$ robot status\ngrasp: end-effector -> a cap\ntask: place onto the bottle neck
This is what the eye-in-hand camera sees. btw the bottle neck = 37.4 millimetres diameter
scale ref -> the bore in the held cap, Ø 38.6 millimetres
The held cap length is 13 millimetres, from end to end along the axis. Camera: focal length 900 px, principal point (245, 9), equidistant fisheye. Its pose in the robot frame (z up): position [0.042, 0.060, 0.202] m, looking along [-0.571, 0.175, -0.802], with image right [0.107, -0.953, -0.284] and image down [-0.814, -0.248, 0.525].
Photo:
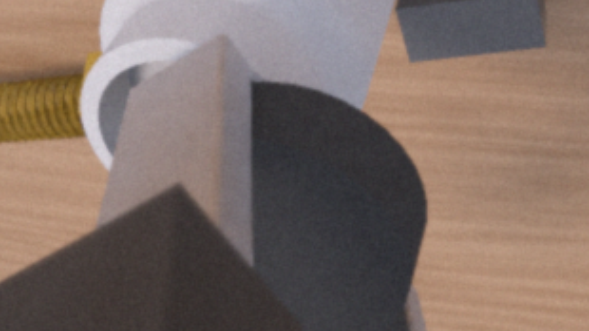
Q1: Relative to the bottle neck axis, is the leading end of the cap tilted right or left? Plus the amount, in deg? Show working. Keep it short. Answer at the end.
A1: Leading end at (291, 195)
10 mm back along its center line: (271, 239)
If it were straight, that would be at (273, 242)
The difference has a component of 3.1 px left
At about 6.95 px/mm, that's 3.1 / 6.95 = 0.4 mm
Its back end leans asin(0.4 / 10) = 2° that way, so its leading end points right
Answer: 2° right
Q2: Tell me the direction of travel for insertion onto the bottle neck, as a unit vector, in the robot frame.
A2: [0.00, 0.00, -1.00]
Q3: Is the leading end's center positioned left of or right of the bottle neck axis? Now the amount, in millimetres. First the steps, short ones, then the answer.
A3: Leading end at (291, 195), bottle neck at (187, 141)
Gap along the axis ≈ 3.3 mm
Pushed straight on, it lands at (296, 181)
Its miss has a component of 115.6 px right
Scale that way ≈ 6.47 px/mm
Offset = 115.6 / 6.47 = 17.9 mm
Answer: 17.9 mm right
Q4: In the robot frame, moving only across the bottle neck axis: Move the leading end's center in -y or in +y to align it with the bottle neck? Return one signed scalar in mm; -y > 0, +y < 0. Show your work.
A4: Move right ≈ -17.9 mm, along [-0.19, -0.98, 0.00]
Move away from the camera ≈ 1.6 mm, along [-0.98, 0.19, 0.00]
y: -17.9 × -0.98 + 1.6 × 0.19 = 17.8 mm
Answer: -17.8
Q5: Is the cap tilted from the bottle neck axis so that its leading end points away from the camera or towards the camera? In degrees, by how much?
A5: 2° away
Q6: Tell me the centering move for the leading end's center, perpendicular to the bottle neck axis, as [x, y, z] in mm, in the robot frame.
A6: [1.8, 17.8, 0.0]
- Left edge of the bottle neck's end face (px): (84, 94)
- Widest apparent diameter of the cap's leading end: 274 px
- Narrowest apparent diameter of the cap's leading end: 197 px
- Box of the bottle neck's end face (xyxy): [83, 46, 299, 223]
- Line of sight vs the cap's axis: 45°
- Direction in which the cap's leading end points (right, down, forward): [0.32, -0.49, 0.81]
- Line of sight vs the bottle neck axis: 46°
